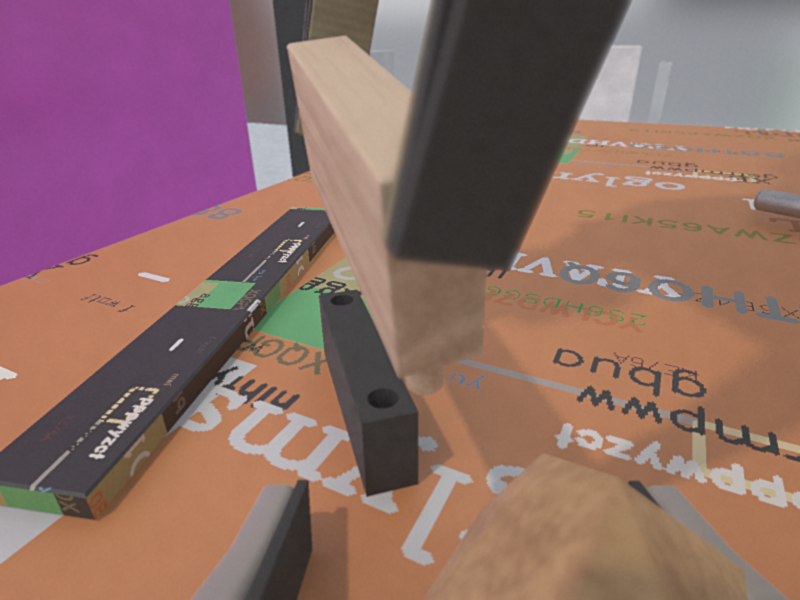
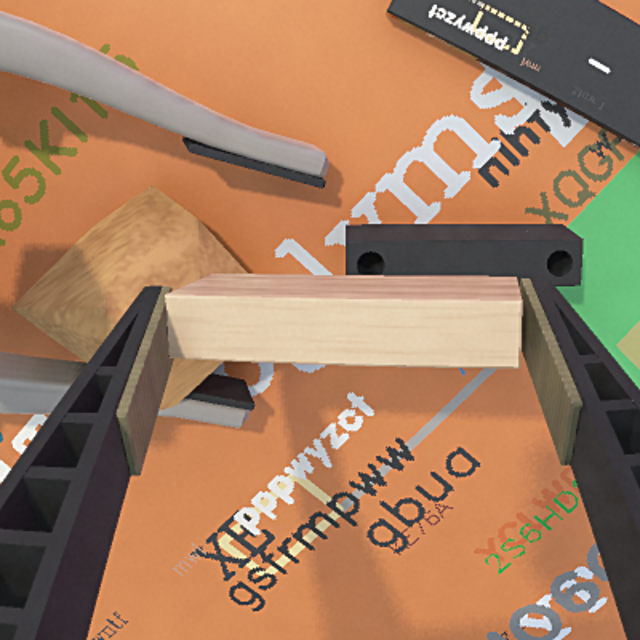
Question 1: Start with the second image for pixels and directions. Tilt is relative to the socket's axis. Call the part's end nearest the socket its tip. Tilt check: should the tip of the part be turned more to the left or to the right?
left

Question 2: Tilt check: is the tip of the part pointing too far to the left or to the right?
right

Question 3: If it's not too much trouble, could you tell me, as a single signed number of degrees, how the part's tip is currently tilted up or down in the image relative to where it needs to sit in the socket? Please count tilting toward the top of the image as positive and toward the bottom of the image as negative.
-6°

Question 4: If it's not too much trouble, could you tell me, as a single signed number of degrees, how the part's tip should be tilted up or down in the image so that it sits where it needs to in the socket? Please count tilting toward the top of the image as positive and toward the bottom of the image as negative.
+6°

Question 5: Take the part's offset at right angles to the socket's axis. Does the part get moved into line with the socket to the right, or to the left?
right
